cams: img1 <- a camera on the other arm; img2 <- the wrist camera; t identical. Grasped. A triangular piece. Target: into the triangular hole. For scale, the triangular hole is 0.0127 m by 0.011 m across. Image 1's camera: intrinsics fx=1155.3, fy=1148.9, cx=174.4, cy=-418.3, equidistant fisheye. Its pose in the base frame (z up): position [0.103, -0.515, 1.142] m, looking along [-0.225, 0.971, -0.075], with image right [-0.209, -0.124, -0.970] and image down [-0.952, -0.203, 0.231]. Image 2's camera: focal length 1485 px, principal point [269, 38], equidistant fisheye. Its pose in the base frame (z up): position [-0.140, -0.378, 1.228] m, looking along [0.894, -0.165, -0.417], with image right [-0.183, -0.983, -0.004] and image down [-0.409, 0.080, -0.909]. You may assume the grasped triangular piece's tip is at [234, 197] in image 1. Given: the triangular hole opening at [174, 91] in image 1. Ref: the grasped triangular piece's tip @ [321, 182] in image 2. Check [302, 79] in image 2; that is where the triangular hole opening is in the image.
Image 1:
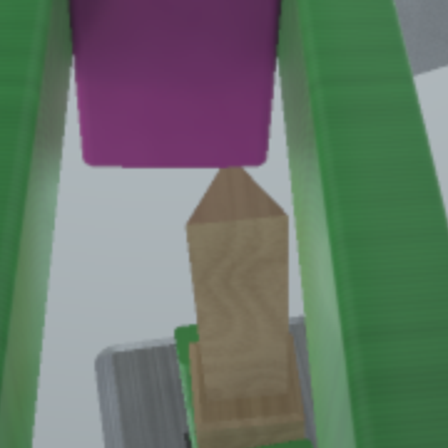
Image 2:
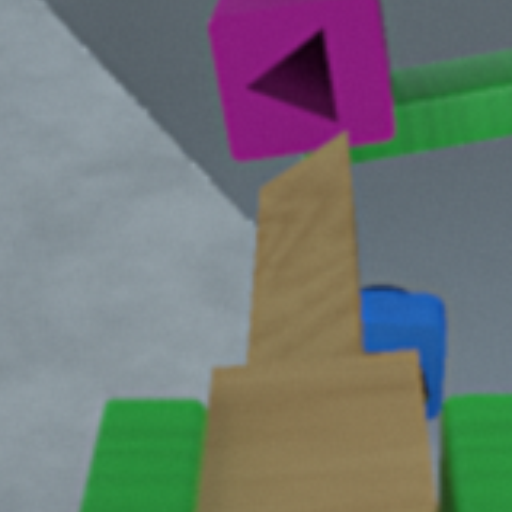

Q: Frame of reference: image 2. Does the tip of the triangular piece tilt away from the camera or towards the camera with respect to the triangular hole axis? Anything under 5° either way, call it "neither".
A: neither
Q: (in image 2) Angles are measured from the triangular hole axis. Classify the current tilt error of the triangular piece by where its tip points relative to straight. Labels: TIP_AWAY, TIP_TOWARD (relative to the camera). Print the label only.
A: TIP_TOWARD
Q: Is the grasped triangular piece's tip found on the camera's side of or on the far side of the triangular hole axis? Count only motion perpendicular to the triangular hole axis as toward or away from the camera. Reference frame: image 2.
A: Far side
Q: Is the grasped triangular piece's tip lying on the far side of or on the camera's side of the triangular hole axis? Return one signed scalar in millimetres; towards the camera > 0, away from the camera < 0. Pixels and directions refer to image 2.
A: -6.4
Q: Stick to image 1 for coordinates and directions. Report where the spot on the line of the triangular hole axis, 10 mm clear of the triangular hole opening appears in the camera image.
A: [174, 144]
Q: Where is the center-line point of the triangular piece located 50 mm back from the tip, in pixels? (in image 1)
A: [244, 372]
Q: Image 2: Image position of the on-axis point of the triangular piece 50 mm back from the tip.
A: [324, 420]
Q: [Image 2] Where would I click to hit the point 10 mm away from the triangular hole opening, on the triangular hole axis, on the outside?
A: [299, 103]
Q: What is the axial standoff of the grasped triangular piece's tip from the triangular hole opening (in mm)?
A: 19.0 mm
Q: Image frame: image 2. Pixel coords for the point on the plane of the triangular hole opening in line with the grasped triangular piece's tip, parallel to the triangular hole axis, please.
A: [324, 131]
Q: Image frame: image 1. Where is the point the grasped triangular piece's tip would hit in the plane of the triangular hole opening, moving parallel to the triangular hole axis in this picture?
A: [240, 103]
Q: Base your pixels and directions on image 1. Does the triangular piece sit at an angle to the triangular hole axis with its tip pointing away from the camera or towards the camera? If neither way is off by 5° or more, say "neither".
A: neither
